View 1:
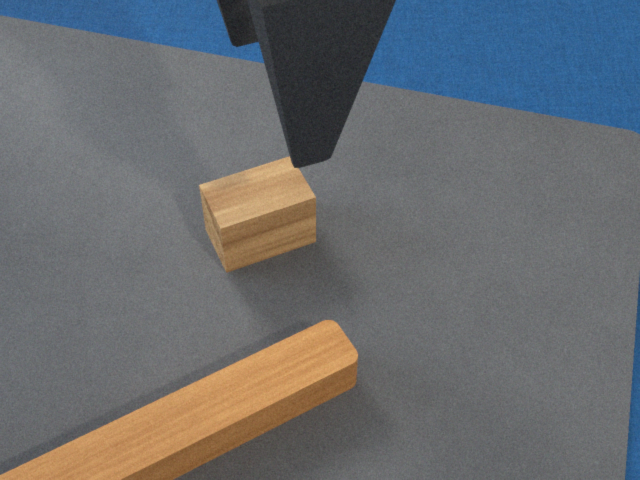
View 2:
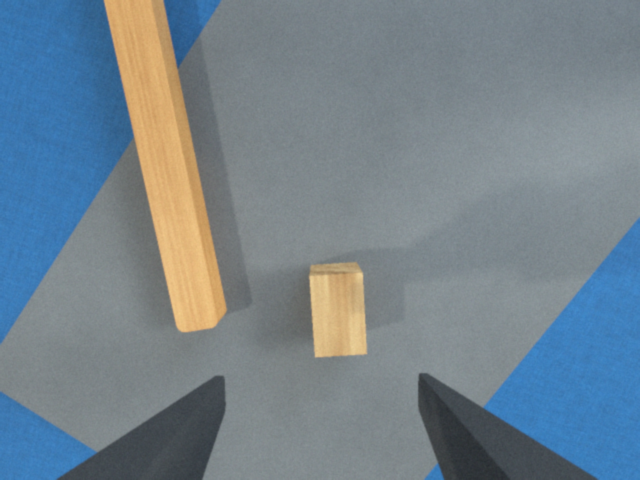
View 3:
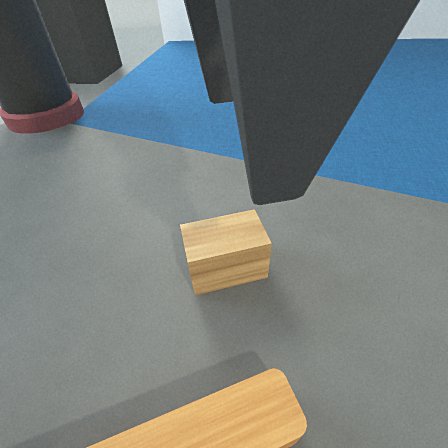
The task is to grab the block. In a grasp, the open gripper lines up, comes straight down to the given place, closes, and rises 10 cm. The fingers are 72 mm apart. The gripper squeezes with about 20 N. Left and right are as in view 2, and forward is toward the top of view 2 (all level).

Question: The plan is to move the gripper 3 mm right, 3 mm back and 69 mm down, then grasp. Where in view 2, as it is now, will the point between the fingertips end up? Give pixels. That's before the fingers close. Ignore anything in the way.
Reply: (326, 330)

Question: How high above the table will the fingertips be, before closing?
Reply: 23 mm

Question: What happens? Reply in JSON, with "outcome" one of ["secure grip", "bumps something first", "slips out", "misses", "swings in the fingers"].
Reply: {"outcome": "secure grip"}

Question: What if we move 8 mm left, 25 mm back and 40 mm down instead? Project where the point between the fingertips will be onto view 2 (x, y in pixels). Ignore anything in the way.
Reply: (304, 395)

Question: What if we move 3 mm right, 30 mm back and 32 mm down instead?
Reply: (328, 415)

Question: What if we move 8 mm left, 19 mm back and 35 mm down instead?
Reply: (303, 388)

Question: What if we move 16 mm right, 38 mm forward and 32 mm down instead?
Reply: (355, 272)

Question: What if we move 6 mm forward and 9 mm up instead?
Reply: (321, 388)

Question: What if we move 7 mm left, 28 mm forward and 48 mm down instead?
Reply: (308, 285)

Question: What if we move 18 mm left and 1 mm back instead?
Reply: (274, 394)

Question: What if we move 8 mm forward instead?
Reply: (321, 370)
